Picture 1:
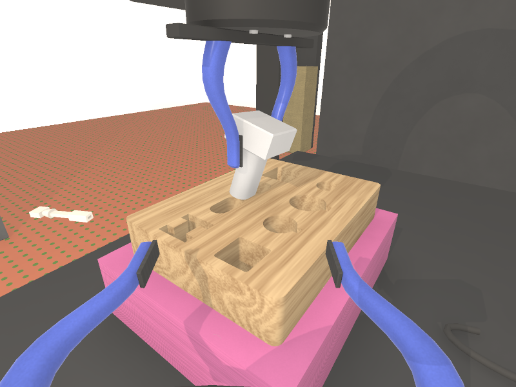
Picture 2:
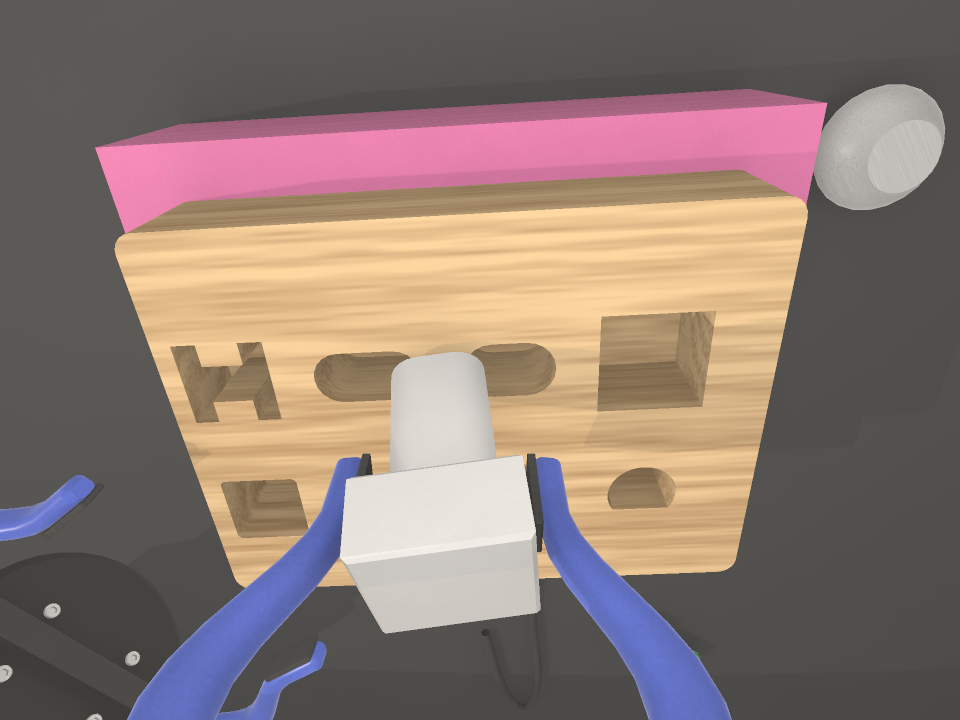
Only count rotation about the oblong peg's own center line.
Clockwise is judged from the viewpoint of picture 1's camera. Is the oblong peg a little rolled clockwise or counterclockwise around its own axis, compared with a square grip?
Counterclockwise
